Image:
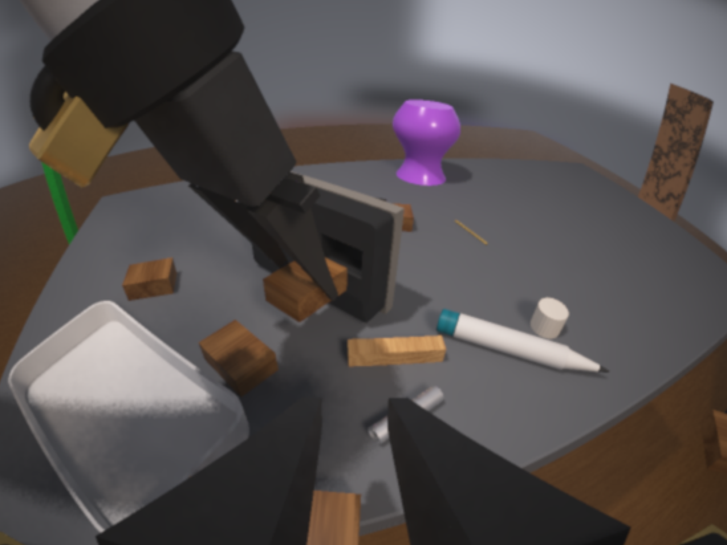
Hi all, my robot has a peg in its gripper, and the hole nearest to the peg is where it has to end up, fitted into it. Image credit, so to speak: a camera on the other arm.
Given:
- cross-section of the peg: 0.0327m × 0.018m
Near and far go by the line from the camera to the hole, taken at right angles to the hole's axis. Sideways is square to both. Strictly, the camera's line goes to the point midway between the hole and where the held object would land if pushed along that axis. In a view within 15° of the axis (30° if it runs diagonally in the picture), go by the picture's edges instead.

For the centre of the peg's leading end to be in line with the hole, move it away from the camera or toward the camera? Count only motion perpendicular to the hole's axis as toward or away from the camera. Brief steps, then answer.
Leading end at [328, 270], hole at [340, 255]
Gap along the axis ≈ 9.5 mm
Pushed straight in, it lands at [337, 264]
Its miss has a component of 7.2 px away from the camera
Scale that way ≈ 0.91 px/mm
Offset = 7.2 / 0.91 = 7.9 mm
So: Toward
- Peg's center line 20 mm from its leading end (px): [308, 282]
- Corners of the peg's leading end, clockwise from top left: [311, 251], [347, 268], [346, 289], [312, 272]
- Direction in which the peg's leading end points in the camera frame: [0.63, -0.44, 0.64]
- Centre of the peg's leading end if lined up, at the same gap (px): [331, 261]
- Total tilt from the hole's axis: 2 degrees
